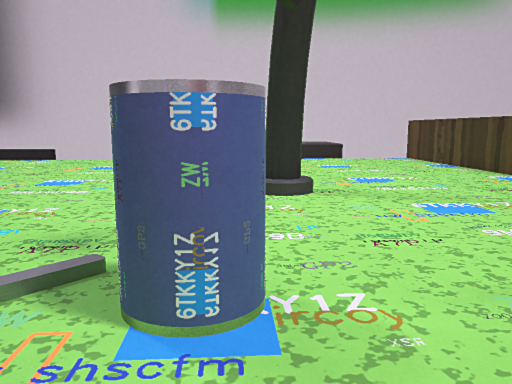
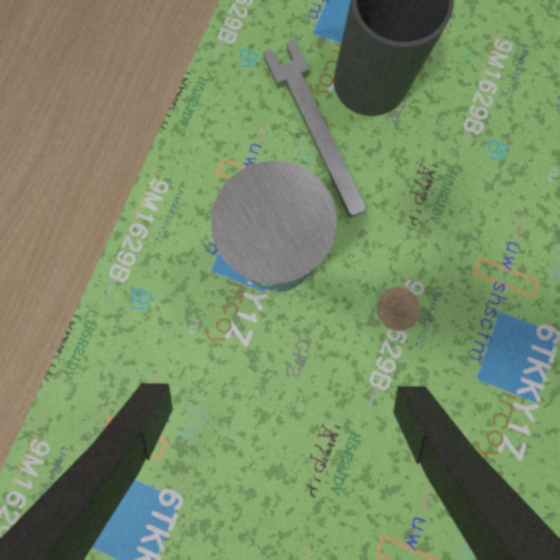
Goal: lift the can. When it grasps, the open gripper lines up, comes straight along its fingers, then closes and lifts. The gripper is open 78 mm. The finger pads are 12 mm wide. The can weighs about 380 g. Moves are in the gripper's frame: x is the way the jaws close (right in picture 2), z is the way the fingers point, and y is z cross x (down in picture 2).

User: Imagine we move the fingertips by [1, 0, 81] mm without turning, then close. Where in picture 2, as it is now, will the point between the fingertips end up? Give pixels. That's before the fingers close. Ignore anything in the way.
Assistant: [284, 301]

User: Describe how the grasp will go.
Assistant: The fingers miss it, and close on air.
